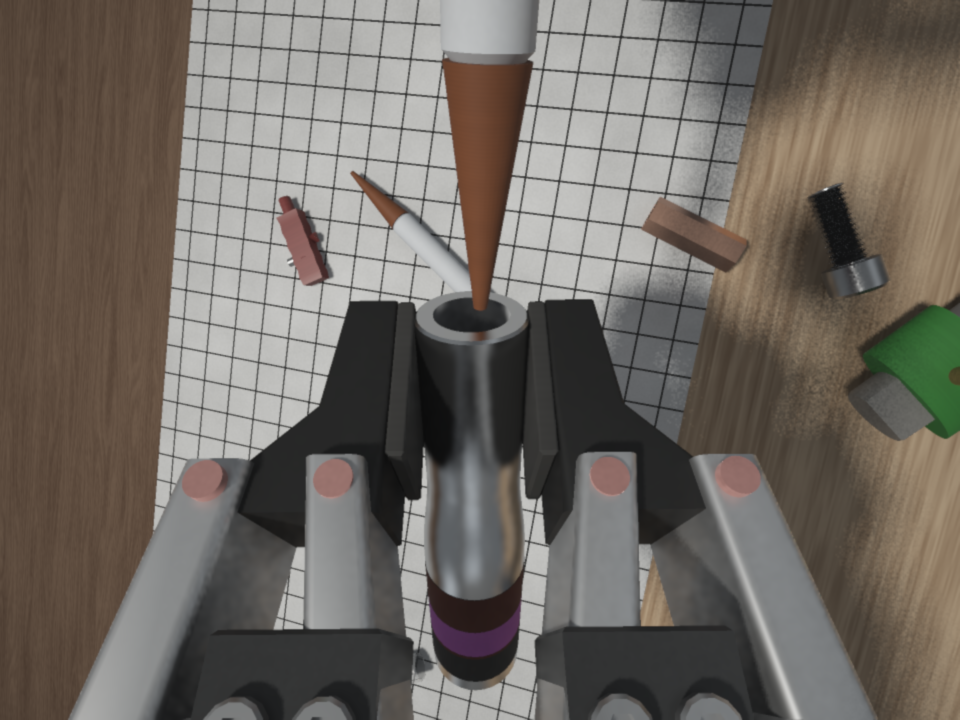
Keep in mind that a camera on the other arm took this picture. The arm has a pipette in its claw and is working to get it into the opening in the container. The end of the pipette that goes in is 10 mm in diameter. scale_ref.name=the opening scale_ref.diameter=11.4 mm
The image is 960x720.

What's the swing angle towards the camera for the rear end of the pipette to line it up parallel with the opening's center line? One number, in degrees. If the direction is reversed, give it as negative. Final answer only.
-3
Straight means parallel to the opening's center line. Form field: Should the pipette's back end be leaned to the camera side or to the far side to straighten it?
The back end should be leaned 3° to the far side.
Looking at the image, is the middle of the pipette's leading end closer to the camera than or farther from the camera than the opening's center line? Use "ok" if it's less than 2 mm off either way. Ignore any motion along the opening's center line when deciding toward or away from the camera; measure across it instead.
ok
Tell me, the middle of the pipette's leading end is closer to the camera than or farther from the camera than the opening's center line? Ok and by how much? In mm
0.5 mm closer
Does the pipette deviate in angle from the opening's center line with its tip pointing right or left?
Left
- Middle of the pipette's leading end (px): [480, 306]
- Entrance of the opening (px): [471, 313]
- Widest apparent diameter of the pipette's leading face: 14 px
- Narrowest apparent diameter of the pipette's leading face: 7 px
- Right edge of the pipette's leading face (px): [487, 307]
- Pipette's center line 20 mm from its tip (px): [484, 162]
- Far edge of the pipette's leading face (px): [480, 303]
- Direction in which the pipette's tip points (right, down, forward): [-0.02, 0.81, 0.59]
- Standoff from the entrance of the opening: 1.4 mm
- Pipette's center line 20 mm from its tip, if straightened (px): [480, 160]
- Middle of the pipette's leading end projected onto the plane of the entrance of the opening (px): [480, 315]
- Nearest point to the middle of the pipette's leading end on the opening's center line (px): [471, 305]
